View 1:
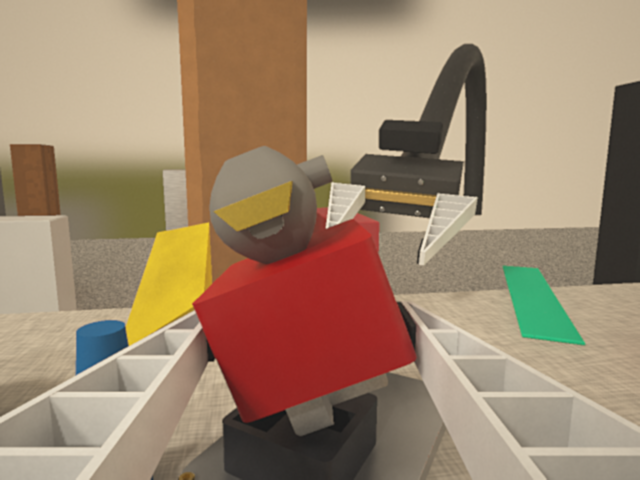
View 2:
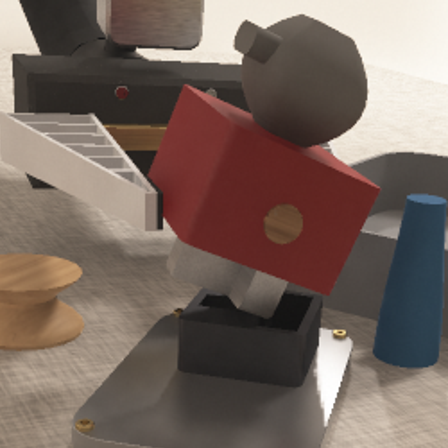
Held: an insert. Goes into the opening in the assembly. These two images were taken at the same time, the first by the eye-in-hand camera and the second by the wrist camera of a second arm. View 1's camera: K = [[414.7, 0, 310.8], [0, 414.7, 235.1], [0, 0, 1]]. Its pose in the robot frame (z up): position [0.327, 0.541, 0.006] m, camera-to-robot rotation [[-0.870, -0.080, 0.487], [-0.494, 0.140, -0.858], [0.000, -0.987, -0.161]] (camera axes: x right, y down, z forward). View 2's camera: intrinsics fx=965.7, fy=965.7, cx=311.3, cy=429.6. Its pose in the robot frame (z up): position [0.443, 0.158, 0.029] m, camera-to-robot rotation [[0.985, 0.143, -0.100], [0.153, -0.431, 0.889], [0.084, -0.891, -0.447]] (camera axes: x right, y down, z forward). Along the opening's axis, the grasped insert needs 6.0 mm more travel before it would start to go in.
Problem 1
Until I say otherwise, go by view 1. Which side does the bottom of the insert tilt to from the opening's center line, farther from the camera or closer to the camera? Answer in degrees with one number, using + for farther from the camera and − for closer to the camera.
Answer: -2
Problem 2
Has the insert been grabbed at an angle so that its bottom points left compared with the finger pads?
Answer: No
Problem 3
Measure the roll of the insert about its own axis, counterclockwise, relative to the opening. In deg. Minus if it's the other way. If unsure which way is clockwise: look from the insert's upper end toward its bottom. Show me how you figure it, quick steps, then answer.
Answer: Across its bottom, its midline runs from (301, 409) to (385, 379)
Matched to the opening, that would run from (307, 396) to (383, 392)
So it's rolled about 30° counterclockwise
So: 30
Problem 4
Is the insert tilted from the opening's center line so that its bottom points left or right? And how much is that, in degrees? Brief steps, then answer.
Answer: Bottom at (343, 394)
50 mm back along its center line: (285, 249)
If it were straight, that would be at (345, 239)
The difference has a component of 60.0 px left
At about 3.33 px/mm, that's 60.0 / 3.33 = 18.0 mm
Its upper end leans asin(18.0 / 50) = 21° that way, so its bottom points right
So: Right, 21°
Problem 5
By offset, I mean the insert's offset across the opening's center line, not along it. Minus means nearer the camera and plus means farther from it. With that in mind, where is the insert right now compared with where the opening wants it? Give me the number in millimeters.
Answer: -1.8 mm
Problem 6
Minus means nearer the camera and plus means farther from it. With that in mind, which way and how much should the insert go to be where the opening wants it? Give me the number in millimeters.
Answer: +1.8 mm
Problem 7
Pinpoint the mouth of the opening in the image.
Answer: (303, 408)
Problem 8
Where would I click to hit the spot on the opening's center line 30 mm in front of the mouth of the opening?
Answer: (302, 319)
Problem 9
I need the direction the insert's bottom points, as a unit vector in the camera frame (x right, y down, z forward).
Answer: [0.36, 0.93, 0.11]
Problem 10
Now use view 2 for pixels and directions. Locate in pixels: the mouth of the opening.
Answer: (254, 306)
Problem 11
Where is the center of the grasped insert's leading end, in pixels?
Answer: (212, 286)
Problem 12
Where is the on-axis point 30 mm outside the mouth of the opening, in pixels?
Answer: (259, 209)
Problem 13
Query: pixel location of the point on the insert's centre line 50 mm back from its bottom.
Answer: (281, 129)
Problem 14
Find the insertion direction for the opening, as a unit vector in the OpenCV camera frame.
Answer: [-0.08, 0.89, 0.45]
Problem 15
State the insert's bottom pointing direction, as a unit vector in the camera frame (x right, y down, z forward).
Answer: [-0.43, 0.85, 0.32]
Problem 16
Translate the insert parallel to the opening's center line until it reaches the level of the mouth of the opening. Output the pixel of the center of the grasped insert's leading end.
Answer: (211, 305)
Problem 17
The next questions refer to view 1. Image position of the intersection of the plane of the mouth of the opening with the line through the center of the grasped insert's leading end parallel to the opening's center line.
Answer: (343, 411)
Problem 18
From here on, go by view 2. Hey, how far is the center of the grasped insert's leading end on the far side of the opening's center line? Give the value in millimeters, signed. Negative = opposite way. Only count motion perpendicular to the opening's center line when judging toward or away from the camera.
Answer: -1.8
